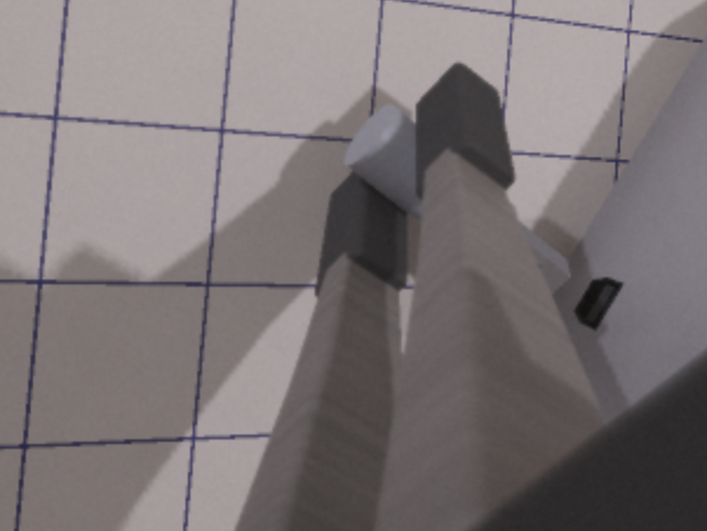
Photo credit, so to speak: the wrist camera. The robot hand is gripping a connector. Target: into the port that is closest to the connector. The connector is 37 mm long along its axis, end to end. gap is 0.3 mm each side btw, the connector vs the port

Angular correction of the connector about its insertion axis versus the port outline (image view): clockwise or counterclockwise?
counterclockwise
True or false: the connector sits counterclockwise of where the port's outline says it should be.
False.
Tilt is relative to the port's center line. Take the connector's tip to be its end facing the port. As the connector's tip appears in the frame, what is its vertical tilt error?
Tip tilted down
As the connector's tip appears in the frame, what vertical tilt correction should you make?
Tip tilted up
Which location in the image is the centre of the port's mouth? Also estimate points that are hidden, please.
(596, 300)
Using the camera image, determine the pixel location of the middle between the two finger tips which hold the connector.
(411, 146)
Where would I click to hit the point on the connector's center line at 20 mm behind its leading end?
(455, 203)
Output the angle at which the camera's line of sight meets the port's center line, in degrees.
56
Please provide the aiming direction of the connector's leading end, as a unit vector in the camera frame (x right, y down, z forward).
[0.74, 0.61, 0.28]
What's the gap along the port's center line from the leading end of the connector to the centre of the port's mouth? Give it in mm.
9 mm
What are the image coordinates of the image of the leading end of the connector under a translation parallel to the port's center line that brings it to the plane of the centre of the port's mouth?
(591, 309)
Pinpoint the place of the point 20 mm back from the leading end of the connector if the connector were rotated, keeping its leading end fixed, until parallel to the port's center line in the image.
(452, 208)
